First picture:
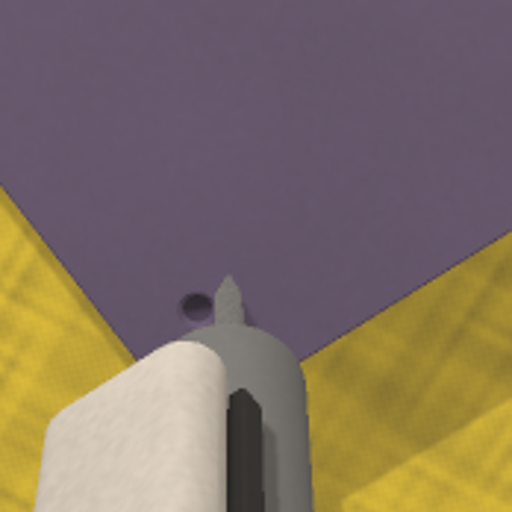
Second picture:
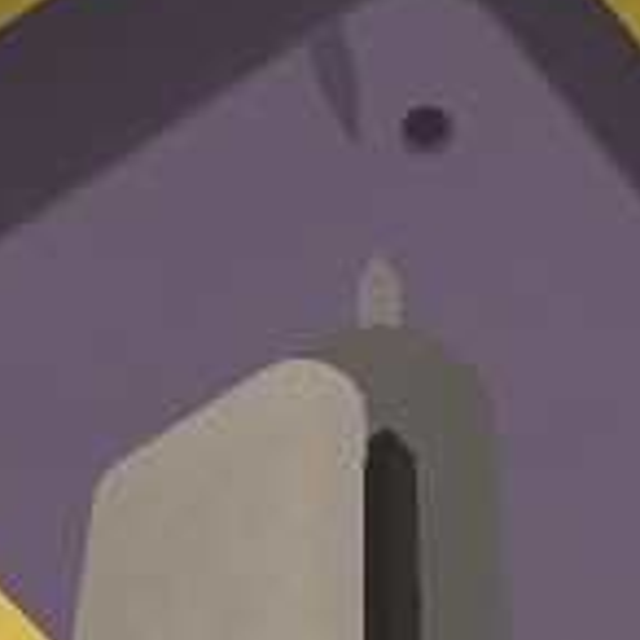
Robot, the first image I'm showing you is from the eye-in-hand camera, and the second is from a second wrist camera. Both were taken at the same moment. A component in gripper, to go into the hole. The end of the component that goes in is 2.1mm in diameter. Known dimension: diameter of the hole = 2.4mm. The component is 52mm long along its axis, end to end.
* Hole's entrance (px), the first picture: (197, 310)
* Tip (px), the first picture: (228, 276)
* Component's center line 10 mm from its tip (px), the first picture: (228, 348)
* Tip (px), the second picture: (378, 255)
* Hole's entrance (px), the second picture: (426, 130)
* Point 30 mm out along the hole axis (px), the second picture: (478, 509)
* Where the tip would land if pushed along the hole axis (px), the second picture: (373, 211)
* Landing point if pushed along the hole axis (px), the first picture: (231, 254)

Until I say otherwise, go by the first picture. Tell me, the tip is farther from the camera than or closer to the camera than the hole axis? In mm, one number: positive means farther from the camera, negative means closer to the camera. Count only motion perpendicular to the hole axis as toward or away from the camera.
-5.3

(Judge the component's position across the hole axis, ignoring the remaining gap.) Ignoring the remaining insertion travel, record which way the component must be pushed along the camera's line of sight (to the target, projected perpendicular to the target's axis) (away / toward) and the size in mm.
Away, 5.3 mm

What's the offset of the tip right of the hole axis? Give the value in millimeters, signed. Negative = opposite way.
+2.0

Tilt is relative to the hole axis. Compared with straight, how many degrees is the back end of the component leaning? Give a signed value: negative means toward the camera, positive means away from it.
+4°

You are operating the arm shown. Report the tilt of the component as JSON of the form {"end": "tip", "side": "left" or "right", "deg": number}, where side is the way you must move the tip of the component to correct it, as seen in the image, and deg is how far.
{"end": "tip", "side": "right", "deg": 4}

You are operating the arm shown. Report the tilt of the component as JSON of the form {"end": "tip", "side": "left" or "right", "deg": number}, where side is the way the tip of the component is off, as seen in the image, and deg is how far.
{"end": "tip", "side": "left", "deg": 4}
